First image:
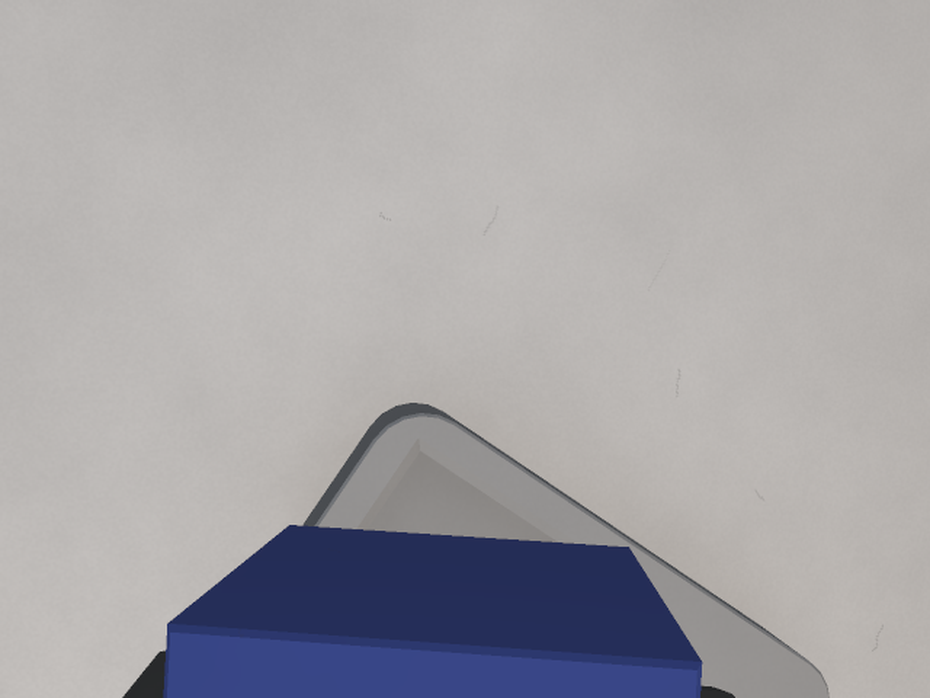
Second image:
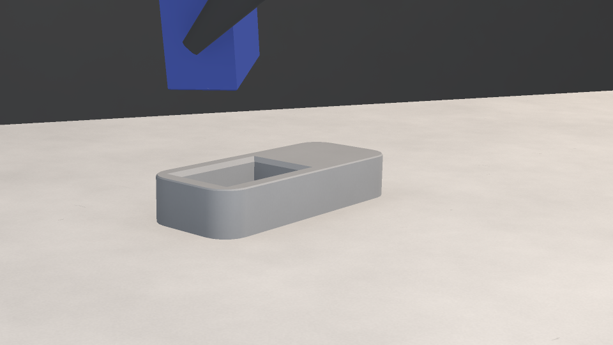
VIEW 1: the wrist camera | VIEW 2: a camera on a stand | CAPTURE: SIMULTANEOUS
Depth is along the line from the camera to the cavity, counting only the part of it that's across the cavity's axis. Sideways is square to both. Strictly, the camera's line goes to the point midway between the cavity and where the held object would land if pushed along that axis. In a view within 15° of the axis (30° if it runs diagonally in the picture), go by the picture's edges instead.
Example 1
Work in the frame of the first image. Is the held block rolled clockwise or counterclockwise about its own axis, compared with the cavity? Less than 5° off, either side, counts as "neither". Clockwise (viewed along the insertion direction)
counterclockwise
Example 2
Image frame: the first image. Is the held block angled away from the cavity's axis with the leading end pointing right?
yes
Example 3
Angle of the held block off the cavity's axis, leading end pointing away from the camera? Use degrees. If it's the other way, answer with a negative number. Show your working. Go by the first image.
Leading end at [452, 634]
10 mm back along its center line: [446, 666]
If it were straight, that would be at [464, 668]
The difference has a component of 9.2 px towards the camera
At about 8.24 px/mm, that's 9.2 / 8.24 = 1.1 mm
Its back end leans asin(1.1 / 10) = 6° that way, so its leading end points away from the camera
Answer: 6
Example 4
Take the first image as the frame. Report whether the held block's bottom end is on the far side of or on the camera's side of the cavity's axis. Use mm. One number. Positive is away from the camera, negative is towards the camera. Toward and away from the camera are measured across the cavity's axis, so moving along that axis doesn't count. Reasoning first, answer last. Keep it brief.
The first image: leading end at [452, 634], cavity at [481, 588]
The second image: leading end at [216, 72], cavity at [241, 170]
Let g be the gap along the axis, d the offset away from the first image's camera, and s the offset to the right in the first image
s ≈ -6.9 mm
In the first image it looks 3.3 mm out along the axis: 0.37 g + 0.93 d + 0.06 s = 3.3
In the second image it looks 37.7 mm out along the axis: 0.98 g + 0.05 d + 0.2 s = 37.7
Solving: g = 40.5 mm, d = -12.1 mm
Answer: -12.1
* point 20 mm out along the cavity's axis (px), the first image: [503, 630]
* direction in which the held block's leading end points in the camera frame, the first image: [0.04, 0.00, 1.00]
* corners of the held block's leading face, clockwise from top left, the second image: [198, 56], [258, 56], [236, 90], [169, 89]
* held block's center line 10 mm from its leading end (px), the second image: [214, 47]
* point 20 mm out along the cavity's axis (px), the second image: [241, 121]
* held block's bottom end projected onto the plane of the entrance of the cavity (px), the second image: [216, 175]
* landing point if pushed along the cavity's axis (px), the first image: [421, 545]
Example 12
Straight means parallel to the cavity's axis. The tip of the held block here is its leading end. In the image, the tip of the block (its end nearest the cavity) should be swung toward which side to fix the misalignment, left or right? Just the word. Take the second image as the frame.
left
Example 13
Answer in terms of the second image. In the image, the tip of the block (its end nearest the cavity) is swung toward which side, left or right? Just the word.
right
